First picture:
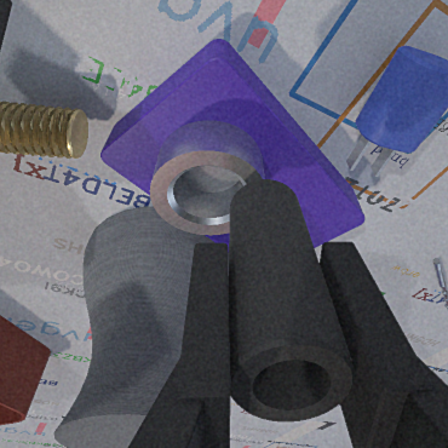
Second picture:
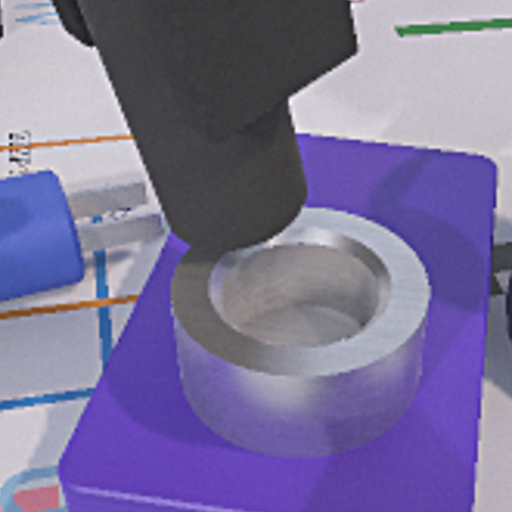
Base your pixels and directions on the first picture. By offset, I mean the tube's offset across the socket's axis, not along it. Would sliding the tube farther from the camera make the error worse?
Yes

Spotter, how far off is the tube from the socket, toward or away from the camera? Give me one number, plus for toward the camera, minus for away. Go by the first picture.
-2 mm

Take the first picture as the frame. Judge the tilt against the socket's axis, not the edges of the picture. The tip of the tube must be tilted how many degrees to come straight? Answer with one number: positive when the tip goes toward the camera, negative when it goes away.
+13.0°

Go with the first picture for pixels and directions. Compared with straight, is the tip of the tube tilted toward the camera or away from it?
The tip is tilted 13.0° away from the camera.

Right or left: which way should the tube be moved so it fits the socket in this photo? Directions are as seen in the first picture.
left

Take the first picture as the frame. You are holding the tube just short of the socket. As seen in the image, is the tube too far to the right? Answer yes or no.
Yes
